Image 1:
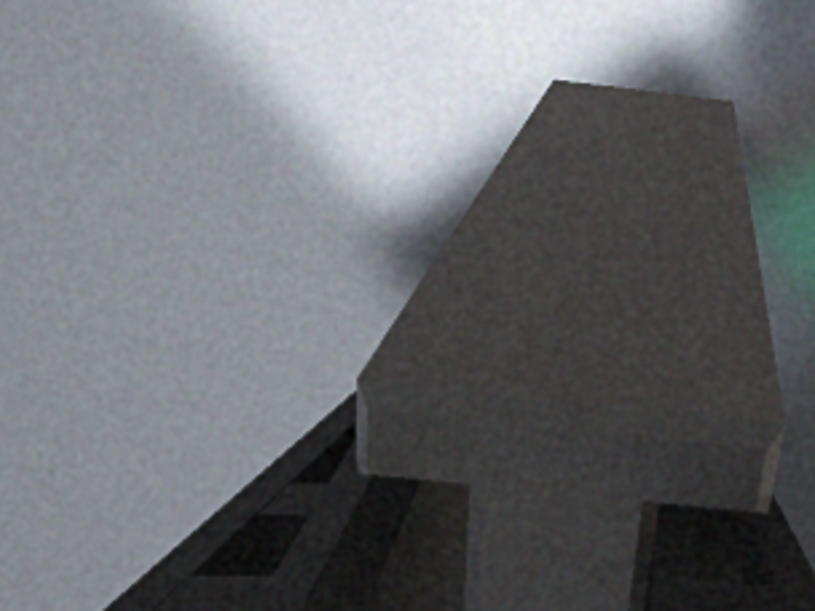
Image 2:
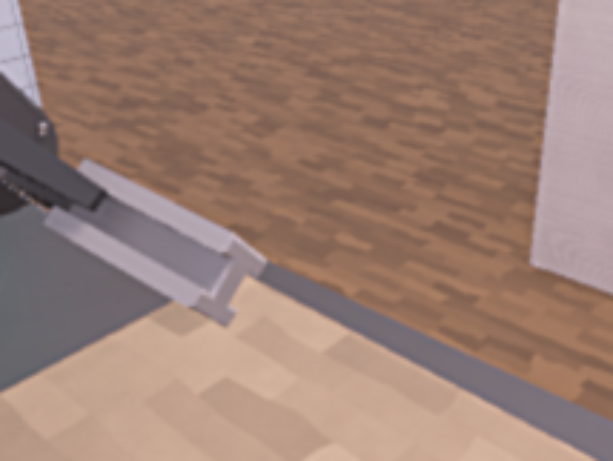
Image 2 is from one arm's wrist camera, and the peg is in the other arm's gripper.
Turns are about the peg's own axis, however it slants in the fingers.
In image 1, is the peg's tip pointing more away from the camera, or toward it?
Away
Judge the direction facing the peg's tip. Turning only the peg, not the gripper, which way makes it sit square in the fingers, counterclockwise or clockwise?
Clockwise
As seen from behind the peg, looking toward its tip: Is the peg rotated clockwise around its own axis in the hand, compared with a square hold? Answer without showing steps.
Yes
